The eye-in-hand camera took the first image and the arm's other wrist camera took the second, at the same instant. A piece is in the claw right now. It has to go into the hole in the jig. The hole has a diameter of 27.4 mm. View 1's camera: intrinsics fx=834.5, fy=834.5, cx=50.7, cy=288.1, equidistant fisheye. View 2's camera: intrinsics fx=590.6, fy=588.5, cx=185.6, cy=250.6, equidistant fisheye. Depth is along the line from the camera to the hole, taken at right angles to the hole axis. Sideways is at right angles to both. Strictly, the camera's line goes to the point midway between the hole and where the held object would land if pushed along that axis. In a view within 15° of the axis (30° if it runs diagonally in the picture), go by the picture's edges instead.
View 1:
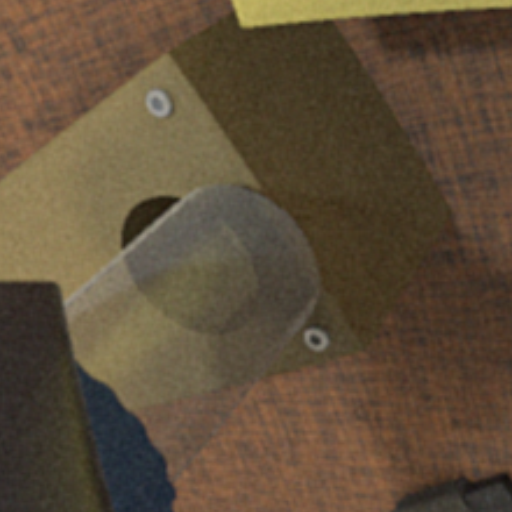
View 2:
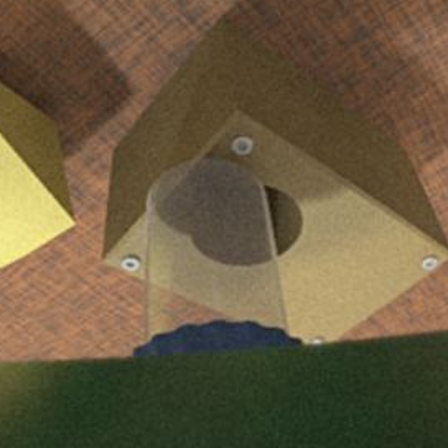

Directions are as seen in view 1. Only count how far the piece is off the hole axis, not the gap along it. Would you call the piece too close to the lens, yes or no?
Yes
